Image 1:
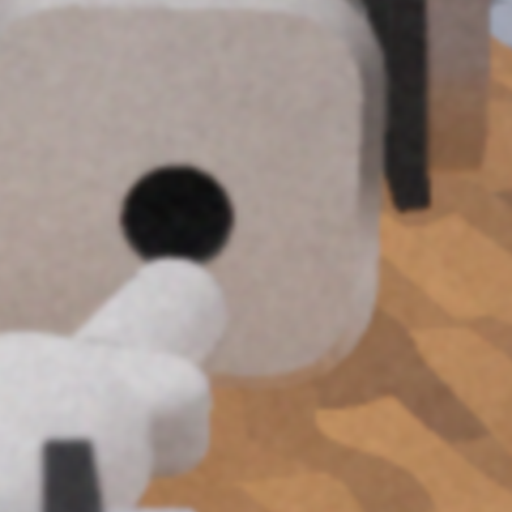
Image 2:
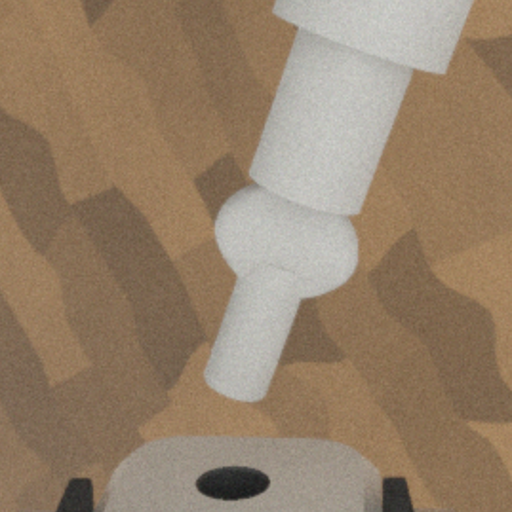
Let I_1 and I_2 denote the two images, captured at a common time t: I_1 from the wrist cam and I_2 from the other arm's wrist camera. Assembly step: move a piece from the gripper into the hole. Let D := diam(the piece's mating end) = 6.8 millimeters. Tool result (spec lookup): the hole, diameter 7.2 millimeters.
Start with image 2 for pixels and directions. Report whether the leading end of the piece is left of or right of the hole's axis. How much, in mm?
right, 0.4 mm

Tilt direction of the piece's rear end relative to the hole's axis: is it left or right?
right

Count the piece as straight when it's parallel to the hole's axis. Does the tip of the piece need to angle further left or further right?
Further right

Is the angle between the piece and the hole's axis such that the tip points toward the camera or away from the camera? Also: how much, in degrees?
away, 3°

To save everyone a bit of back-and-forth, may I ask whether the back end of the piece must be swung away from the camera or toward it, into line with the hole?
Away

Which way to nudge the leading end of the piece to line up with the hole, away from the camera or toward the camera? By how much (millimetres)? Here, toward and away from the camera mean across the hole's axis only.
toward, 2.5 mm
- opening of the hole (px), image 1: [177, 218]
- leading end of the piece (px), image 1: [178, 307]
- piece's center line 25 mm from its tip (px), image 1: [38, 456]
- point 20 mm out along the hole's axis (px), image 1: [185, 330]
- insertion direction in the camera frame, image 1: [0.08, -0.23, 0.97]
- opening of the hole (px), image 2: [232, 482]
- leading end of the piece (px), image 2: [234, 385]
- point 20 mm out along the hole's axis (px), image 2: [228, 302]
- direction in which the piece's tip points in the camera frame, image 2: [-0.32, 0.90, 0.29]
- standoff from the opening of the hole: 10.0 mm
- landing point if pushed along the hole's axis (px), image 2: [236, 471]
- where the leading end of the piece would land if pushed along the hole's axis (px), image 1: [175, 253]

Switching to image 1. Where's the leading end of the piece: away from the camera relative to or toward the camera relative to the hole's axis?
away

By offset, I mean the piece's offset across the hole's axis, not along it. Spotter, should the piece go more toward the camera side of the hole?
Yes
